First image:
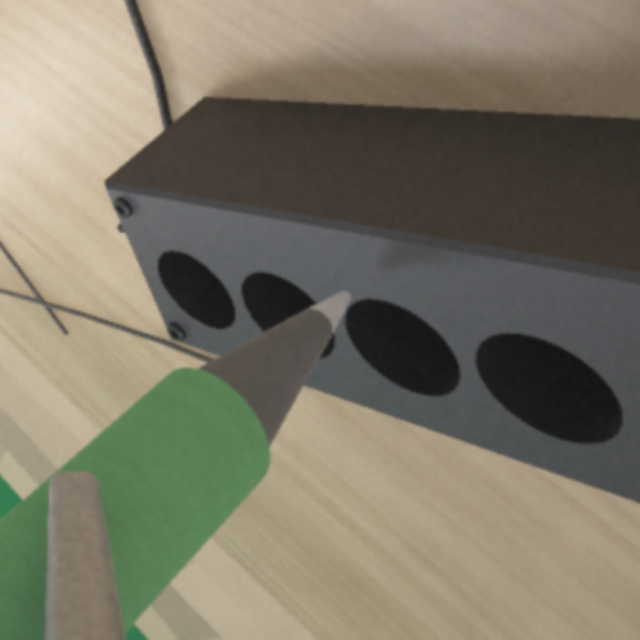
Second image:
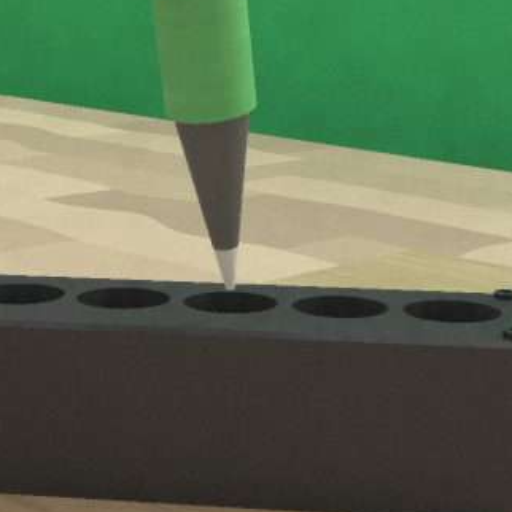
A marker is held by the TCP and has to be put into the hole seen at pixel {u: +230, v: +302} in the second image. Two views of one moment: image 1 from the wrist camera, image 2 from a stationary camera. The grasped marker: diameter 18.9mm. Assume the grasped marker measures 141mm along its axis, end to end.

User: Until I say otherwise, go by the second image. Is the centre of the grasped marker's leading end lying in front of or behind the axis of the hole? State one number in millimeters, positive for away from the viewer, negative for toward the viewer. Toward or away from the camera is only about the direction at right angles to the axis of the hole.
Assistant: -17

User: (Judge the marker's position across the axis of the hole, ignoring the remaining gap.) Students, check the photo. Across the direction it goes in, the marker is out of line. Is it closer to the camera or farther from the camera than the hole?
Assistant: Closer

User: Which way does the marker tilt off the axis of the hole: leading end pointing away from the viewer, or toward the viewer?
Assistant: away

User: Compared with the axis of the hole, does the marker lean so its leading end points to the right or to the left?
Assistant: right

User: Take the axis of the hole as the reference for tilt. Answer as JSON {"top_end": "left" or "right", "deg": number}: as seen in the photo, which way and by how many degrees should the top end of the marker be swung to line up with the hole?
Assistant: {"top_end": "right", "deg": 7}
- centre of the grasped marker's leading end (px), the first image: [346, 295]
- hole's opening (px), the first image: [400, 347]
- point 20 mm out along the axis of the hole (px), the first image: [343, 423]
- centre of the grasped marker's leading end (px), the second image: [230, 288]
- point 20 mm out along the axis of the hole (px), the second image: [232, 216]
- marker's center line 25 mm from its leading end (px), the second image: [218, 180]
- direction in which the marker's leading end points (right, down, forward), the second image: [0.13, 0.87, 0.47]
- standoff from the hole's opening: 7 mm
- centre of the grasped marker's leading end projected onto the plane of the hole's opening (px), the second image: [229, 320]
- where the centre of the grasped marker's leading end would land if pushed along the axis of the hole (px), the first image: [366, 271]

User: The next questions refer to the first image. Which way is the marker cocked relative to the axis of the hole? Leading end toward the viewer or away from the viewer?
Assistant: away
